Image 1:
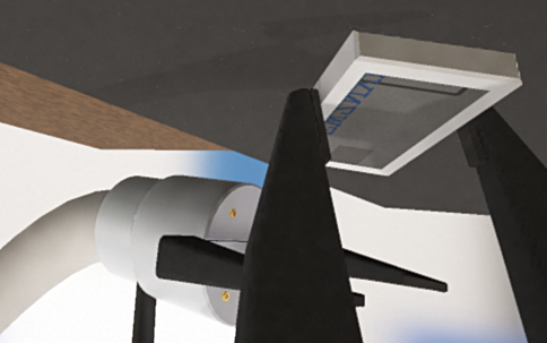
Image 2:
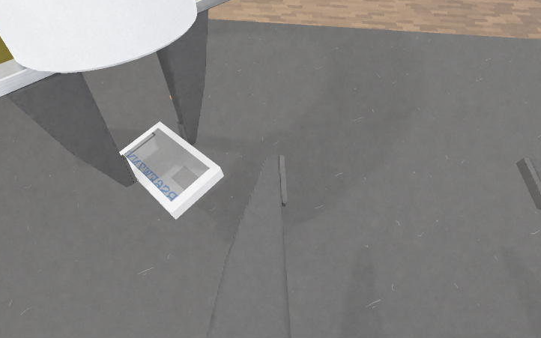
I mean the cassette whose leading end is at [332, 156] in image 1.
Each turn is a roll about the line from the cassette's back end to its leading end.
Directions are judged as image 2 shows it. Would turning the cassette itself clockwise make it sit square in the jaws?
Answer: yes

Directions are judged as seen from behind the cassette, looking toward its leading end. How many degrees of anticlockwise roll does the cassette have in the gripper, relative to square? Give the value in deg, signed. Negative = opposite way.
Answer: -9

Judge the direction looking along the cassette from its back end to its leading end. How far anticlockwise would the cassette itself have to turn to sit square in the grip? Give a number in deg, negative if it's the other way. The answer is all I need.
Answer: 9
